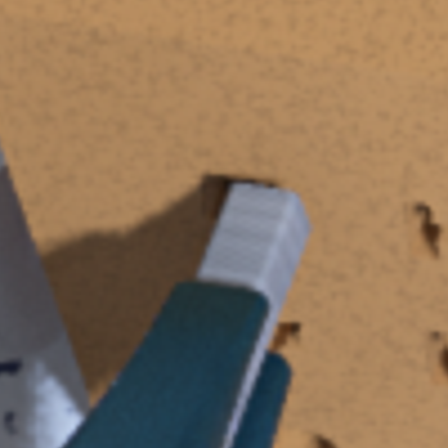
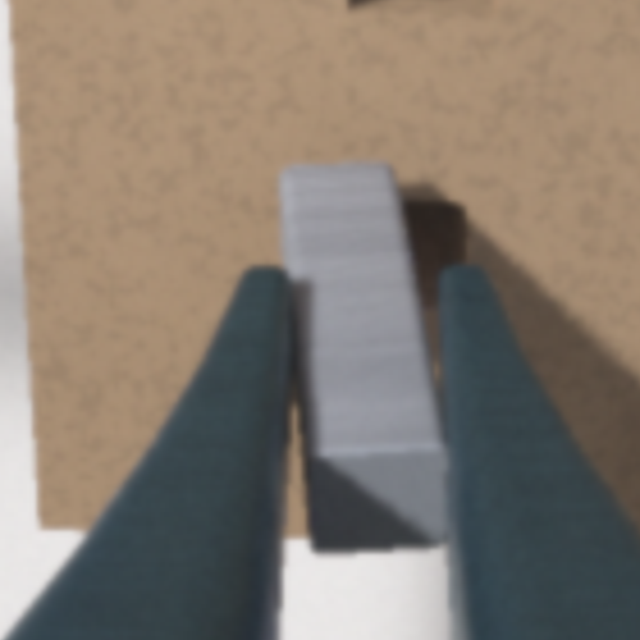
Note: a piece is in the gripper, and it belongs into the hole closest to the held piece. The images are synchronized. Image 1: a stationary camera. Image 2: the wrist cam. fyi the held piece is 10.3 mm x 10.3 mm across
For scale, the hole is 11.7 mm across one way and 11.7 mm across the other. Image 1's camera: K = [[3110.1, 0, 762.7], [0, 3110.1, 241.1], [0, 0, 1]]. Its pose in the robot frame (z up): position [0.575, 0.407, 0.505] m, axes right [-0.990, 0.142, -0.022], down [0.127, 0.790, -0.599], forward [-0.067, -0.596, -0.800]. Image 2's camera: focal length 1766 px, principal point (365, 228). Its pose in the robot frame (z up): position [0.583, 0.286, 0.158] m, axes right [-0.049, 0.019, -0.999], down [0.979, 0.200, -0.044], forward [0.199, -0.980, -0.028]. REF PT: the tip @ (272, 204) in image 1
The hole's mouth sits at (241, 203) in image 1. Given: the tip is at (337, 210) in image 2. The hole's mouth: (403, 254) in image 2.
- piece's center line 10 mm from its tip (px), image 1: (249, 263)

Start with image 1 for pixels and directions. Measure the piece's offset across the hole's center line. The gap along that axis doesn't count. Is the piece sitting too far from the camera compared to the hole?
No

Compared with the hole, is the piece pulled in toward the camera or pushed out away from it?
Pulled in
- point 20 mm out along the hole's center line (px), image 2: (408, 381)

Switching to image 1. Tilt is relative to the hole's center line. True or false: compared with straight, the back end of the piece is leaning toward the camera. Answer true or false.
false

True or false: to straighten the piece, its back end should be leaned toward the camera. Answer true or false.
true
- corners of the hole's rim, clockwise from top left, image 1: (196, 172), (274, 184), (285, 233), (209, 221)
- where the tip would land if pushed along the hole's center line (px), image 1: (280, 182)
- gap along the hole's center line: 4.0 mm
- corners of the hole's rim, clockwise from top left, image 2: (344, 198), (471, 204), (460, 309), (339, 303)
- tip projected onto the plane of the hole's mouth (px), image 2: (337, 187)
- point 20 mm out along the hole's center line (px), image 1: (198, 314)

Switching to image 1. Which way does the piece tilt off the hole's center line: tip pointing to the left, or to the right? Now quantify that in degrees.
0°
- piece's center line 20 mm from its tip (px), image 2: (356, 346)
